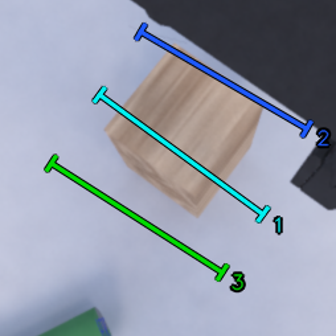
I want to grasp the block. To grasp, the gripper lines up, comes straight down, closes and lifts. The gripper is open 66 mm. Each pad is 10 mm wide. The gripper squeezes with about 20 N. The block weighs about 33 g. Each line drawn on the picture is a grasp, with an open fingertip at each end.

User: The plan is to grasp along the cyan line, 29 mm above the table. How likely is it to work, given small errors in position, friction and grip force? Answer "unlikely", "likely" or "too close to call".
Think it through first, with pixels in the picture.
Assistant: Open fingertips: (99, 94) and (263, 214)
Way in: clear.
The fingers overlap it by 20 mm from their tips.
Width at the pads: 32 mm
Once gripped, the pads press on it head-on.
Weight: about 33 g
Center of mass: (187, 139), 6 mm horizontally from the middle of where it's gripped
The pads can hold that.
Answer: likely
